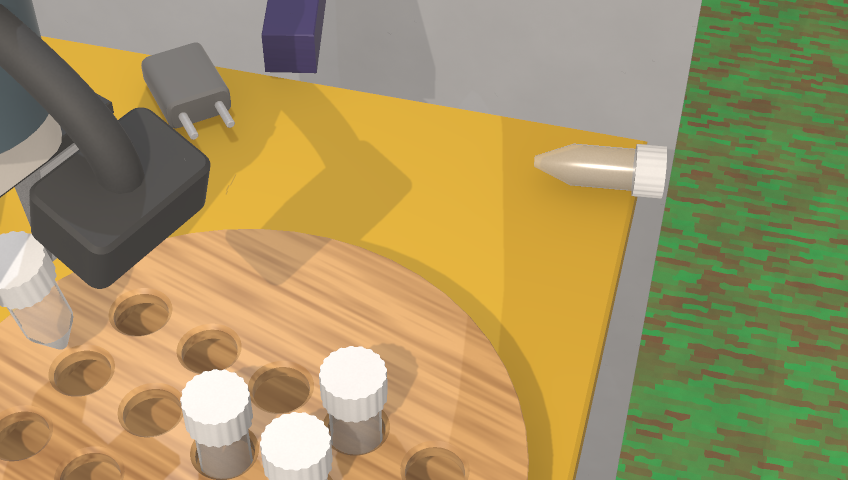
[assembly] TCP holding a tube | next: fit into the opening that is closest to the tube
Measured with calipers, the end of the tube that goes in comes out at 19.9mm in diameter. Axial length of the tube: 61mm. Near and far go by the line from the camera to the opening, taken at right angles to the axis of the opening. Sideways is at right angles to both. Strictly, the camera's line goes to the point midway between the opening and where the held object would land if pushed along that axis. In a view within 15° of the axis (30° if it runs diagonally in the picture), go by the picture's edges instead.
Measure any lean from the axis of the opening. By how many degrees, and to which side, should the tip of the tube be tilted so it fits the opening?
8° to the left
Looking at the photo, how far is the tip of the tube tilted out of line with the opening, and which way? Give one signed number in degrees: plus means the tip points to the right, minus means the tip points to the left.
8°
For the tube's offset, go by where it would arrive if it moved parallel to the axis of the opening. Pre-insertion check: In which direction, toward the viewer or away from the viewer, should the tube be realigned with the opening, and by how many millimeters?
Toward the viewer, 7 mm
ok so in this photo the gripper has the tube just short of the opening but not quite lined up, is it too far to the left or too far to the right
too far to the left
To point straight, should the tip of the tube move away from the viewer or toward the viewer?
toward
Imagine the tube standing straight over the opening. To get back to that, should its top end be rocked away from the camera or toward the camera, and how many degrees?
Away from the camera, 7 degrees.
